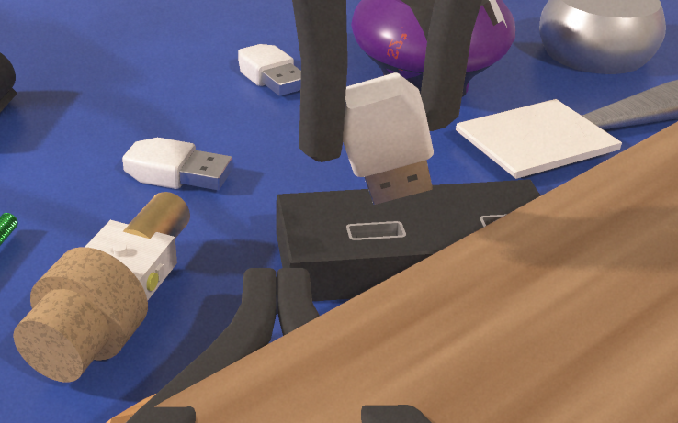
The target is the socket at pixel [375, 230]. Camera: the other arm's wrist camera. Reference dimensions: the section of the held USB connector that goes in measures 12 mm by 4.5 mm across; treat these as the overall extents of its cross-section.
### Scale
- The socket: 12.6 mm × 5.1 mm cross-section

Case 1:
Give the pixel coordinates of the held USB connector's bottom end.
(400, 188)
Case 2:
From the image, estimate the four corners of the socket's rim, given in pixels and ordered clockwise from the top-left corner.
(348, 226), (398, 222), (403, 235), (352, 238)
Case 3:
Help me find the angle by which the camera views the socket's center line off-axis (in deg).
53 degrees
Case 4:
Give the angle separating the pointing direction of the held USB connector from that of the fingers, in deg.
26 degrees
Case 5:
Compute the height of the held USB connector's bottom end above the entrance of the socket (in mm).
30 mm
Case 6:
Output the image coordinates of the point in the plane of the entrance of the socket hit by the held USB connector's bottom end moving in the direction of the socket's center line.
(387, 301)
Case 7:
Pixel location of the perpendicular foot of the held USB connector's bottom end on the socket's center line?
(386, 123)
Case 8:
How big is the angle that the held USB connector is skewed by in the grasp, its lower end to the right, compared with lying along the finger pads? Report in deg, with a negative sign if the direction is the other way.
24
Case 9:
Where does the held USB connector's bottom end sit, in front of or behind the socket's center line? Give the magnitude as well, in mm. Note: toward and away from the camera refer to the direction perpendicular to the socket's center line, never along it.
in front, 25 mm
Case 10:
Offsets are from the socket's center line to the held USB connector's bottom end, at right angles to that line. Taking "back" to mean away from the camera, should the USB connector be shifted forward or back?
back
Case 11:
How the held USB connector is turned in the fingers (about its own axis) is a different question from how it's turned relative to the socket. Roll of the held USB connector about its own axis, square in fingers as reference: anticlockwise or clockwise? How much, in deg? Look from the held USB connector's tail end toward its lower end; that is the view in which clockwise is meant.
clockwise, 21 degrees
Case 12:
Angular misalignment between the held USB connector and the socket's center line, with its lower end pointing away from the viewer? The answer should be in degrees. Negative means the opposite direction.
23
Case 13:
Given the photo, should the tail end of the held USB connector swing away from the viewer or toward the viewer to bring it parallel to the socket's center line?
away
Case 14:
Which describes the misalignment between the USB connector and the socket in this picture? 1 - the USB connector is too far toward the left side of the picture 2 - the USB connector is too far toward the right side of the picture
2
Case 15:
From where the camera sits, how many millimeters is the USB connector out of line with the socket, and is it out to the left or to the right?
4 mm, to the right
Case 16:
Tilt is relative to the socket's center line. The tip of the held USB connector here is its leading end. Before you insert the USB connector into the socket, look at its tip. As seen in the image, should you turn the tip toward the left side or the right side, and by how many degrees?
The left side, 13 degrees
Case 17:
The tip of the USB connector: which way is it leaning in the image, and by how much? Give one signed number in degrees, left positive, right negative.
-13°
